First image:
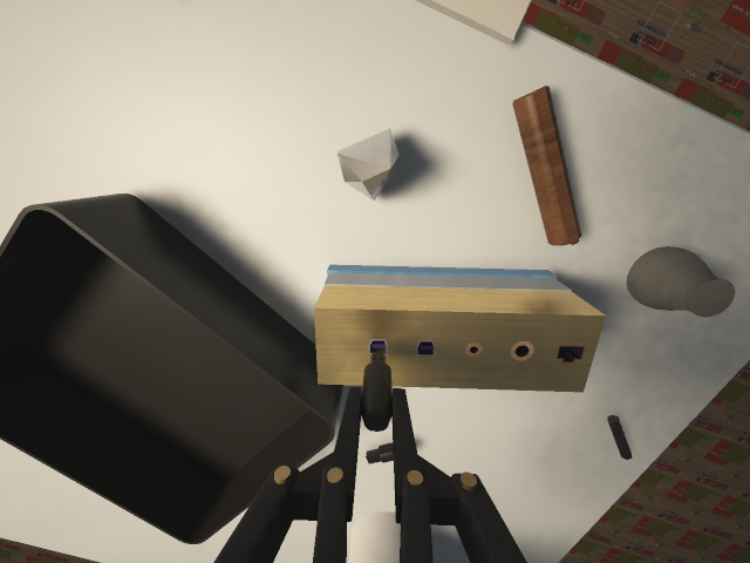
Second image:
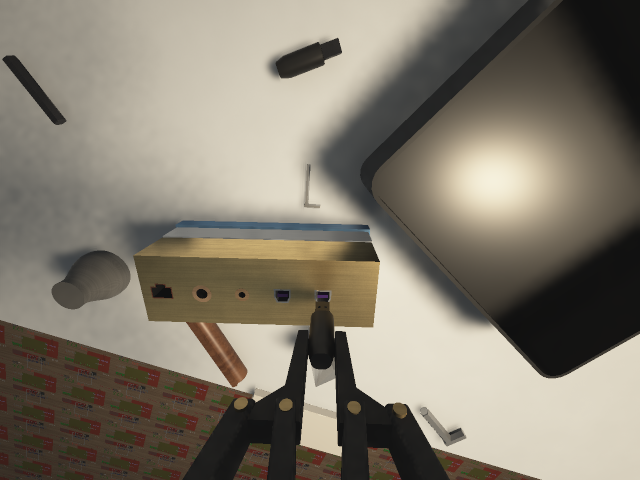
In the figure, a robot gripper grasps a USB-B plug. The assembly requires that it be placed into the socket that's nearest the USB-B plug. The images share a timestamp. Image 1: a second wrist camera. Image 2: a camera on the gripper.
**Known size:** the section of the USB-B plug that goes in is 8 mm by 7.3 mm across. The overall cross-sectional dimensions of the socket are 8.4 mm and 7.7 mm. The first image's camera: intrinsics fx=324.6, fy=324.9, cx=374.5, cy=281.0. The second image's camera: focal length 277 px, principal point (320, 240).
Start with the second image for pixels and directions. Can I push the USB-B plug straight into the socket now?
Yes. It's lined up and straight, so guide it straight in.
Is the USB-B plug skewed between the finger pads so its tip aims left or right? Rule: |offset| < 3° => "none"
none
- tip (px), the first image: (378, 358)
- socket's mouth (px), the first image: (378, 346)
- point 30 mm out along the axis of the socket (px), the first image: (377, 383)
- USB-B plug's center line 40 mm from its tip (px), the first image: (376, 418)
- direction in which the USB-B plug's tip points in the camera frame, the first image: [0.02, -0.35, 0.94]
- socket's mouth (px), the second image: (322, 297)
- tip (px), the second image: (322, 306)
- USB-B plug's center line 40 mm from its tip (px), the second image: (321, 358)
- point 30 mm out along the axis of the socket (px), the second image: (322, 328)
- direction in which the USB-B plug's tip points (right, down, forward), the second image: [0.02, -0.35, 0.94]
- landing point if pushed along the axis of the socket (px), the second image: (322, 297)
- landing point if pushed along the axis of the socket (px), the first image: (378, 346)
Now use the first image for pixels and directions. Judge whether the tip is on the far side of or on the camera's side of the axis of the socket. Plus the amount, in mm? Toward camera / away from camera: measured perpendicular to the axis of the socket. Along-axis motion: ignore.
0.0 mm
